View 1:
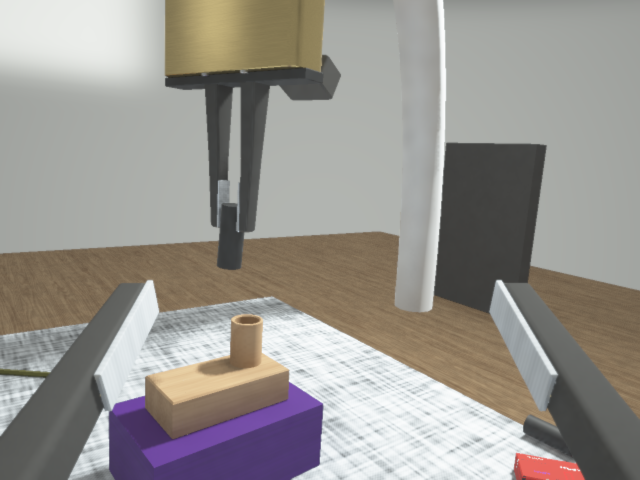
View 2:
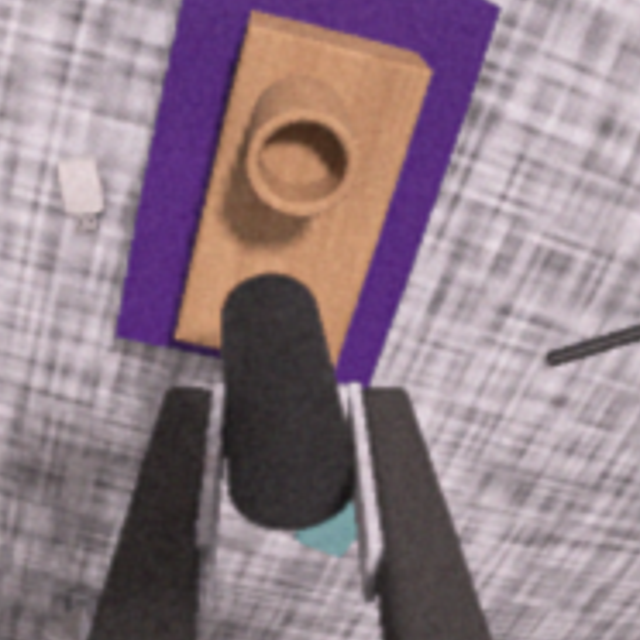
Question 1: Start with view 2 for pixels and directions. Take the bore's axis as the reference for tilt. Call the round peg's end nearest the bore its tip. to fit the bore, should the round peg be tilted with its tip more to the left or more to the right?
right

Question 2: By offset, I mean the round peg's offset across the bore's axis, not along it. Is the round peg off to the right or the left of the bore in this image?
The left

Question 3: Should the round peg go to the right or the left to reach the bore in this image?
The right

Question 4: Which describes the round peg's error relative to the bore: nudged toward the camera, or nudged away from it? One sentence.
It's nudged away from the camera.

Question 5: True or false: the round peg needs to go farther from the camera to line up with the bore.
False
